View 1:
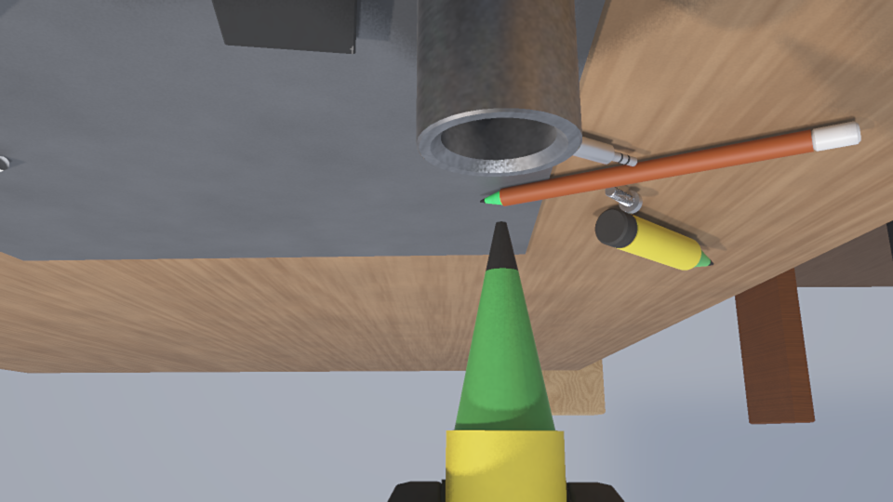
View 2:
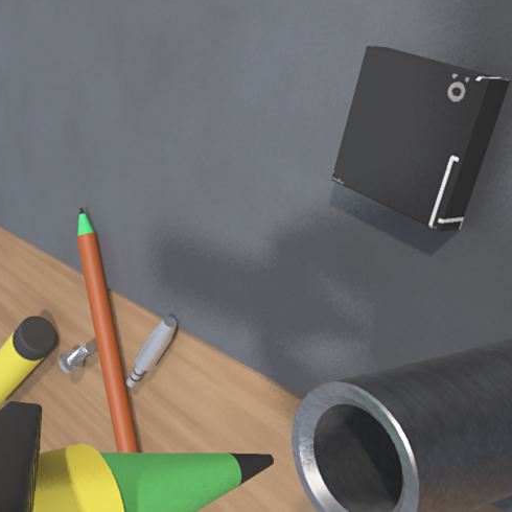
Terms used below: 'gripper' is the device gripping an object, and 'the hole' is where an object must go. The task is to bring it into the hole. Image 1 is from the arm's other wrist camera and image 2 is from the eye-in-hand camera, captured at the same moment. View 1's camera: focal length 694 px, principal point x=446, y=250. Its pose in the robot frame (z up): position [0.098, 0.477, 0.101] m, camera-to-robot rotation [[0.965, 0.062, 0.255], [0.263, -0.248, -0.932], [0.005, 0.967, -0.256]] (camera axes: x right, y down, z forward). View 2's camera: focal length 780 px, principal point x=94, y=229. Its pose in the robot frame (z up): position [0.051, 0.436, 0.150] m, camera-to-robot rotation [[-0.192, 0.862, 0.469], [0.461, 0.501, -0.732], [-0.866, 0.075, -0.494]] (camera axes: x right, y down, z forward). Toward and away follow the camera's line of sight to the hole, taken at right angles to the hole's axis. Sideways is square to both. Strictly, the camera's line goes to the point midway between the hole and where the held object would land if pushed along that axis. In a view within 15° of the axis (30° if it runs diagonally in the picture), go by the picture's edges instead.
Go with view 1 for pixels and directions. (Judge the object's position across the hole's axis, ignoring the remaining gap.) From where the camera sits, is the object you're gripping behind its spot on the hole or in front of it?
Behind
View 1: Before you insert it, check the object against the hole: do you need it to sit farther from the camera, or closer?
Closer
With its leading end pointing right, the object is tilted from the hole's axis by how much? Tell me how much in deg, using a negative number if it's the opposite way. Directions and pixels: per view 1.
0.6
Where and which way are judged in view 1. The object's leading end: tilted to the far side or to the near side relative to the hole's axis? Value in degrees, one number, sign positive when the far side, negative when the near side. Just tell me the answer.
-0.5
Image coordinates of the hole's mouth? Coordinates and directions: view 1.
x=498, y=147
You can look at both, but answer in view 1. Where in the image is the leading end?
x=501, y=223
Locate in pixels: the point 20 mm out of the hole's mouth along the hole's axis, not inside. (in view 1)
x=502, y=275
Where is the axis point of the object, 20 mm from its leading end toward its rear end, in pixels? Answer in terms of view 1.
x=503, y=349
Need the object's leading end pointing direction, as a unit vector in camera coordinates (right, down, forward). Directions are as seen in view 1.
[0.00, -0.97, 0.25]
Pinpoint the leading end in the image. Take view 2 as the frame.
x=270, y=459
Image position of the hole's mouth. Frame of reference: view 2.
x=347, y=463
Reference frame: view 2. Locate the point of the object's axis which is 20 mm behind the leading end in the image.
x=165, y=488
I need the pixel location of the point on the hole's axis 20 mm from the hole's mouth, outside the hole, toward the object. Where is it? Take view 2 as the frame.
x=249, y=494
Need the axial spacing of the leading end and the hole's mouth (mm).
10.0
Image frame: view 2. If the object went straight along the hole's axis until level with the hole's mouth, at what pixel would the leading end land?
x=316, y=446
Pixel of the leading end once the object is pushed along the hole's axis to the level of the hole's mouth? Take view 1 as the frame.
x=499, y=164
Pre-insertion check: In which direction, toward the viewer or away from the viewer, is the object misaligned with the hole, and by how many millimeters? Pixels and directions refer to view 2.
Away from the viewer, 5.5 mm
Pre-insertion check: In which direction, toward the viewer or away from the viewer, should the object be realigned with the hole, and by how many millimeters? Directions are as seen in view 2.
Toward the viewer, 5.5 mm
